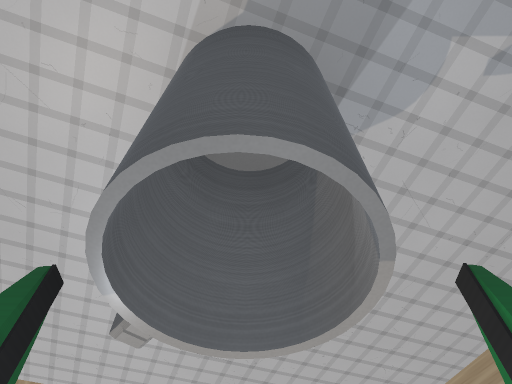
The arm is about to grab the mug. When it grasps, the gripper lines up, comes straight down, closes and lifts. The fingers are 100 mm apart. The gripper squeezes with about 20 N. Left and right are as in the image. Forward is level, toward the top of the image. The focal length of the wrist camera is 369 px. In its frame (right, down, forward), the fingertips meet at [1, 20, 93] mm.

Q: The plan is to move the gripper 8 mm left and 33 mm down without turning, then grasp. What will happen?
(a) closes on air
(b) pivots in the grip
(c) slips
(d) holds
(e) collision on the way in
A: d
